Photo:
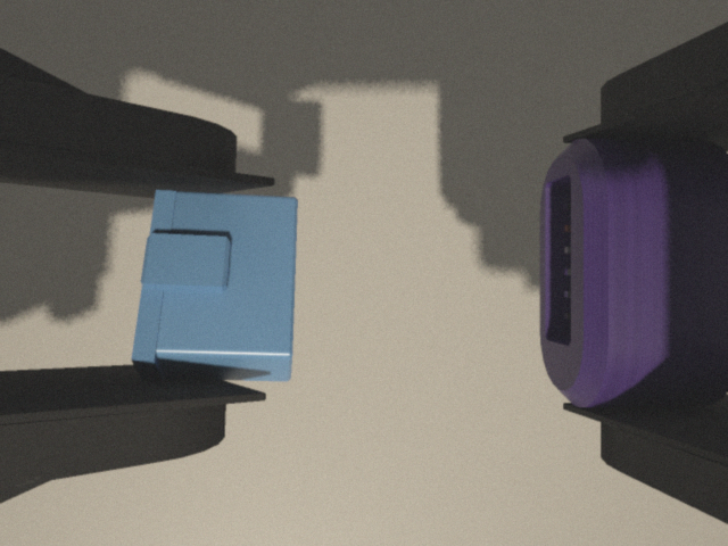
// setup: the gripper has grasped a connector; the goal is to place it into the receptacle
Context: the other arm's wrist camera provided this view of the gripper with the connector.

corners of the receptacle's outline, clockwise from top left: (545, 183), (571, 173), (571, 346), (545, 339)
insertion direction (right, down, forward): [1.00, 0.00, 0.09]
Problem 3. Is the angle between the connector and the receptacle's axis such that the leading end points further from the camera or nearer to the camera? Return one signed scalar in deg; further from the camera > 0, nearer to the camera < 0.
1
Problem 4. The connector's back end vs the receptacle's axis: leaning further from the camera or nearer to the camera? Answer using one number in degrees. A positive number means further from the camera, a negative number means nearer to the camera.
-1
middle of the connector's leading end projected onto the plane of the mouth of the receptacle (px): (570, 287)
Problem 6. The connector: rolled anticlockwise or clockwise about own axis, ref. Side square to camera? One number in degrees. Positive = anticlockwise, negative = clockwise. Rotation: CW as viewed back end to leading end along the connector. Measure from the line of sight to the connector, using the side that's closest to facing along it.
26
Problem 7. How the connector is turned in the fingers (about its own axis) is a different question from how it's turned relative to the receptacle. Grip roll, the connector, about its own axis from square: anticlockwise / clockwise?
anticlockwise
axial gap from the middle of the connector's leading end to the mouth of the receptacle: 29.3 mm
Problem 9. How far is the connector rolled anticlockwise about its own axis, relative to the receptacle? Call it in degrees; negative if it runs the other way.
27
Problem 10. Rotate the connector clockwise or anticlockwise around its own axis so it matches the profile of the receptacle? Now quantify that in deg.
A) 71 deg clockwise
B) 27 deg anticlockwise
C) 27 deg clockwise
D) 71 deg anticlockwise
C
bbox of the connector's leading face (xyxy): [290, 194, 298, 383]
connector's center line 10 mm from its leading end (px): (195, 284)
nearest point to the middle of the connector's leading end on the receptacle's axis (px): (294, 260)
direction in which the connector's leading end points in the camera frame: [0.99, 0.04, 0.11]
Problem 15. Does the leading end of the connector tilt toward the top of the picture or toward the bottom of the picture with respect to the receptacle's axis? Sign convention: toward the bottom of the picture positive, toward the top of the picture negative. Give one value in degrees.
2
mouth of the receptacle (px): (557, 260)
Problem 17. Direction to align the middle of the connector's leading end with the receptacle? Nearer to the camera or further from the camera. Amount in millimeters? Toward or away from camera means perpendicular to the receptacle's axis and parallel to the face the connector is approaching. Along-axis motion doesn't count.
further, 3.8 mm
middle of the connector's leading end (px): (294, 287)
